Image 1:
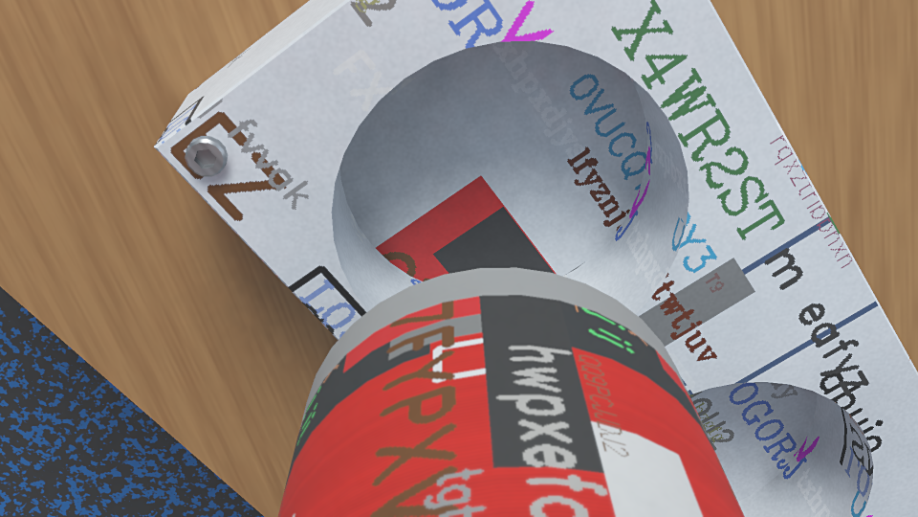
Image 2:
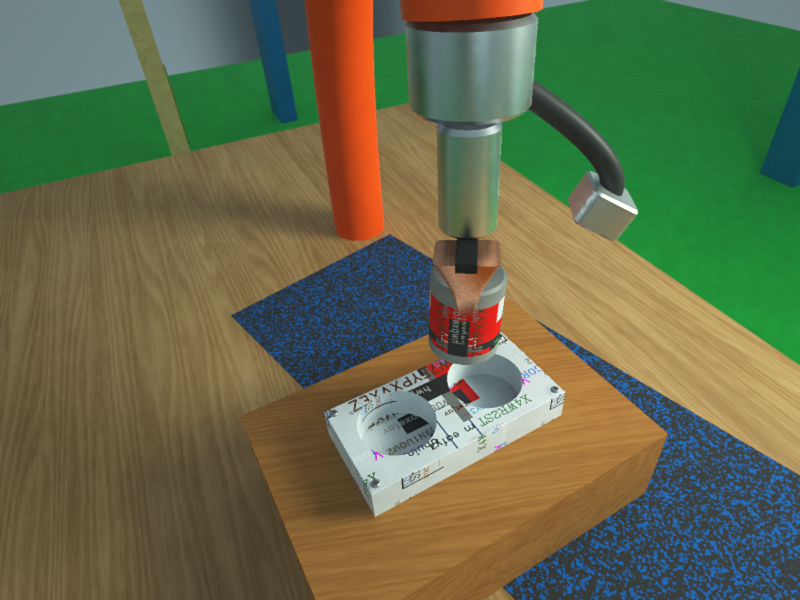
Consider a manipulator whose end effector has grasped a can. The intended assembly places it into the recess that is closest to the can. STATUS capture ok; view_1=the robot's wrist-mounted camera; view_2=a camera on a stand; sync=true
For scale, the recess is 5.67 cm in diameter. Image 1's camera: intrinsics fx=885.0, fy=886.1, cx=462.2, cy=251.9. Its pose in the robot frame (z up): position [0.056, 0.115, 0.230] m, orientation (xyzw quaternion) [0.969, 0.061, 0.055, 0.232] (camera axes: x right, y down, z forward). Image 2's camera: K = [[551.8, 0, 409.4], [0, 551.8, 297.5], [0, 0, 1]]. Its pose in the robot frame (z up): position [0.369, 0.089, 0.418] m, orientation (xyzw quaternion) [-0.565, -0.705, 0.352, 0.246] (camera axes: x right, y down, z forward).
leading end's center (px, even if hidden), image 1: (495, 431)
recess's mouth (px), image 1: (512, 219)
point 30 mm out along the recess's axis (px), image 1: (542, 319)
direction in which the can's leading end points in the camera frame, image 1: [-0.02, -0.41, 0.91]
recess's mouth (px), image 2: (484, 378)
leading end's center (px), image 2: (463, 342)
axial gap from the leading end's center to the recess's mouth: 31 mm
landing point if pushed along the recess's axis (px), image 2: (462, 372)
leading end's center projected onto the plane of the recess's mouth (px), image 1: (474, 312)

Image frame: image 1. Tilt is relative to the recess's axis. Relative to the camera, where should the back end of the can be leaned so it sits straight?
Away from the camera

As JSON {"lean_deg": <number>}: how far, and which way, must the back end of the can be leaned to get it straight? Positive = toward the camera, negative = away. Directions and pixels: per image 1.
{"lean_deg": -4}

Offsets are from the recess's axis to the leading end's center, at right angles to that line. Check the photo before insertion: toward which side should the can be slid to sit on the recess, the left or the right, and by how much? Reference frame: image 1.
The right, 9 mm

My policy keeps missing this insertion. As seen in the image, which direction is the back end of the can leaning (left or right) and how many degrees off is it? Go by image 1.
Left, 3 degrees

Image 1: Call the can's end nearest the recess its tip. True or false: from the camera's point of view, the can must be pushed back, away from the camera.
False

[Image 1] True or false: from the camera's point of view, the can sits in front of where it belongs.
False
